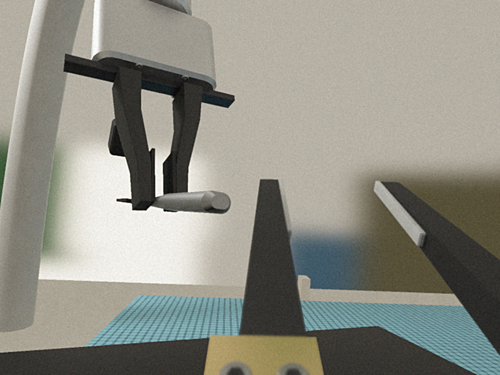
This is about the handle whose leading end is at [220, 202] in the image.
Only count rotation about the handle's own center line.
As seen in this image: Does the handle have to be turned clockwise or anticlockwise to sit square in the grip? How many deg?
Anticlockwise, 5°

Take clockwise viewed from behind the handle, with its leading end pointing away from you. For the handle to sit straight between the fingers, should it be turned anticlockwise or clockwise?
Clockwise

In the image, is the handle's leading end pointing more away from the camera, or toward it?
Toward
